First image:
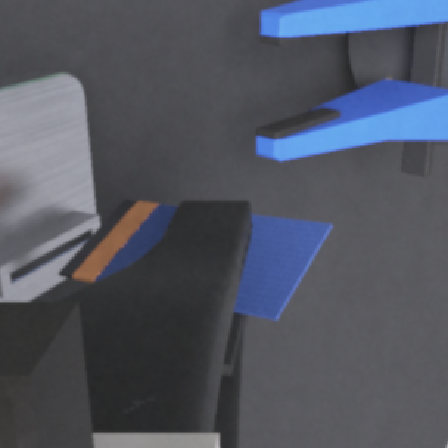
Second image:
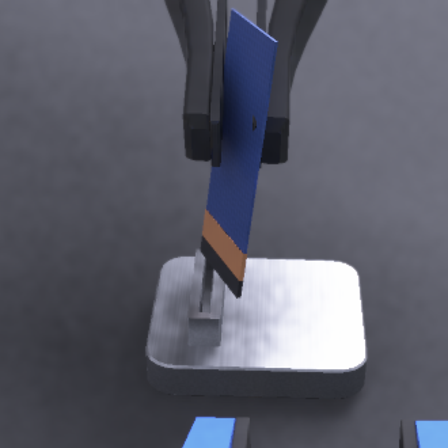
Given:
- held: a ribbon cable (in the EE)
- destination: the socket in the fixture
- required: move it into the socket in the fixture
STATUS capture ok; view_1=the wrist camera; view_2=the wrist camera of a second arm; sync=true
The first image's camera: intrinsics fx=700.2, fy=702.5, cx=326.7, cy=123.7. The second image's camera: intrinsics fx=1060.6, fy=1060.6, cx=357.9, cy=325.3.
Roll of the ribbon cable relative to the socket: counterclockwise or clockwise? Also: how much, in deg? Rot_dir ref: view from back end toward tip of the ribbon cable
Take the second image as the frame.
counterclockwise, 23 deg
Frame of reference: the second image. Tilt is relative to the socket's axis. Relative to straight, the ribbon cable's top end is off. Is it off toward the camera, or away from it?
away
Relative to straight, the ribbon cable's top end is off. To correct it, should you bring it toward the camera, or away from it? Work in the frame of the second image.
toward
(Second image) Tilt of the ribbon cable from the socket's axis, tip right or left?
left
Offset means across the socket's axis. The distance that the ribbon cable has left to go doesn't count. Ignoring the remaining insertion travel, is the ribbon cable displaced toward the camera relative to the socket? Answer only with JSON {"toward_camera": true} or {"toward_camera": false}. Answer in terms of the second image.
{"toward_camera": true}
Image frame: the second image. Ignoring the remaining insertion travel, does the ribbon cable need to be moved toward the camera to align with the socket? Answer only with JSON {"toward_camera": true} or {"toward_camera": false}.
{"toward_camera": false}
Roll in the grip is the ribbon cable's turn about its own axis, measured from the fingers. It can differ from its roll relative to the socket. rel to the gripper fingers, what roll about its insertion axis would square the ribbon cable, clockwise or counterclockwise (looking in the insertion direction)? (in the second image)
clockwise
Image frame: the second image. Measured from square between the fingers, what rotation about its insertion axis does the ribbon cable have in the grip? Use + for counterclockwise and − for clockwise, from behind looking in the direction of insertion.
24°
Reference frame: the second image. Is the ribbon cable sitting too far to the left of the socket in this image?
No
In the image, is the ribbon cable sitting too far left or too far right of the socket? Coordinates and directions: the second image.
Right
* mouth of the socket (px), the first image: (55, 254)
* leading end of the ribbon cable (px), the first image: (94, 235)
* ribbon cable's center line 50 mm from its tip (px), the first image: (294, 267)
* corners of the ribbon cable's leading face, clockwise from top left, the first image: (124, 199), (126, 202), (60, 276), (58, 273)
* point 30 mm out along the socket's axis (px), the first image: (176, 282)
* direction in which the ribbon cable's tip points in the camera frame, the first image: [-0.86, -0.03, 0.51]
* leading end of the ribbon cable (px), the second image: (219, 273)
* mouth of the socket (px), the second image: (207, 282)
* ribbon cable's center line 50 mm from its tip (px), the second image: (252, 37)
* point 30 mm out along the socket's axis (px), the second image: (207, 157)
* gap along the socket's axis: 6 mm
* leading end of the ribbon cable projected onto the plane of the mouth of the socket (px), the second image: (219, 296)
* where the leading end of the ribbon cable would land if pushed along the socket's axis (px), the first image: (72, 231)
